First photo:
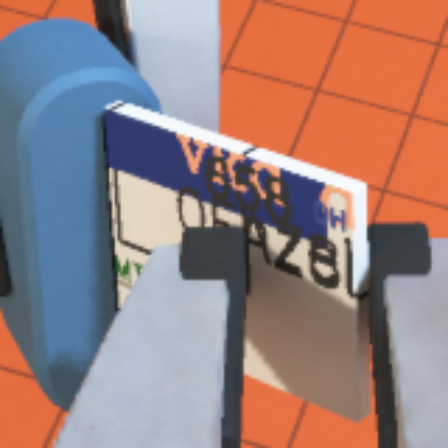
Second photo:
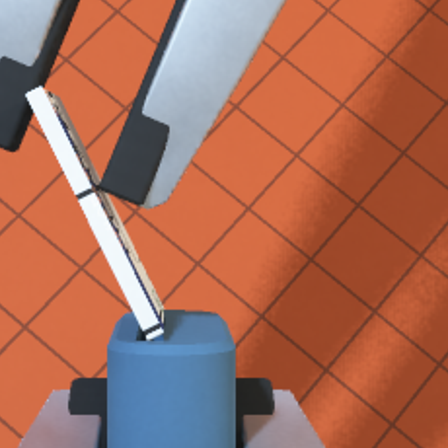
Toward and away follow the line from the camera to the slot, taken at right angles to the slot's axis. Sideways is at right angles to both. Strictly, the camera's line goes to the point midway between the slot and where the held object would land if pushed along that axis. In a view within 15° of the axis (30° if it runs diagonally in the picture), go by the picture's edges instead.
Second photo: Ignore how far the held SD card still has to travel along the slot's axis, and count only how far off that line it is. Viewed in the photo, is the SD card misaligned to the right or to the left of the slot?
Right
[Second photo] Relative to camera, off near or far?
Near
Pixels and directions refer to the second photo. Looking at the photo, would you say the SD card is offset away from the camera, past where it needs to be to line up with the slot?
No
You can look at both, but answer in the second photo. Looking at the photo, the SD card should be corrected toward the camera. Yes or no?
No
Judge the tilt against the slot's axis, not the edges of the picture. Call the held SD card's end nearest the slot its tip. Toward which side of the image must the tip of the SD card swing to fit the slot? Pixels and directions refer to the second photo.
Left
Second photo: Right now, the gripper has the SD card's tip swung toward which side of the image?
Right
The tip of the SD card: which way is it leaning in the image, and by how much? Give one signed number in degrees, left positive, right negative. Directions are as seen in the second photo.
-26°
